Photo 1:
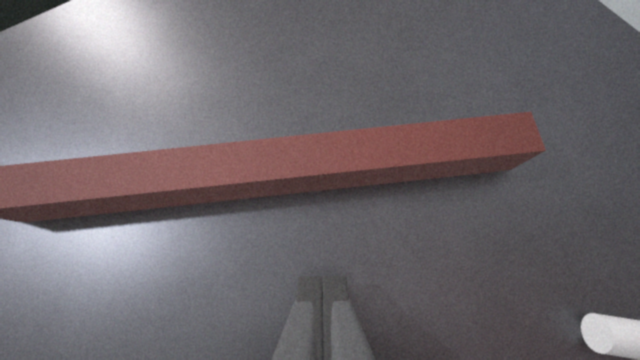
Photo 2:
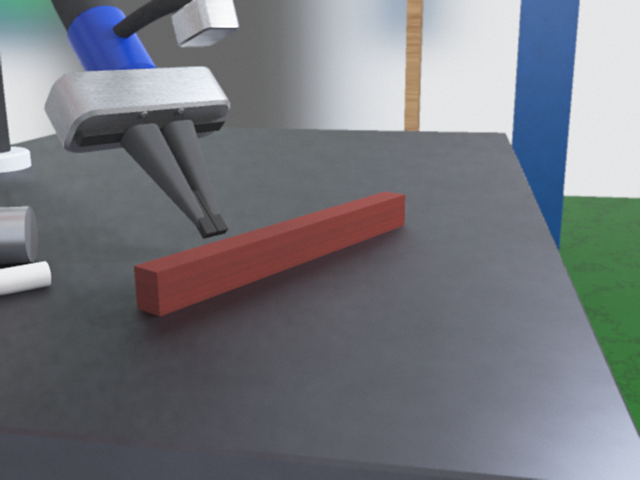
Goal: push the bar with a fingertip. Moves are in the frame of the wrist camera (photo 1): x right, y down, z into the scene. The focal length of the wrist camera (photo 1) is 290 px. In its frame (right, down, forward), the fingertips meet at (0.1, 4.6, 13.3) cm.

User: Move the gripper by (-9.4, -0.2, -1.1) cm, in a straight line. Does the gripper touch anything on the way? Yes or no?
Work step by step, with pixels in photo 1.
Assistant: Path of the gripper's tip: (322, 281) to (97, 285)
Height above the table: 1.5 cm to 2.7 cm
Nothing is in the way.
Answer: No
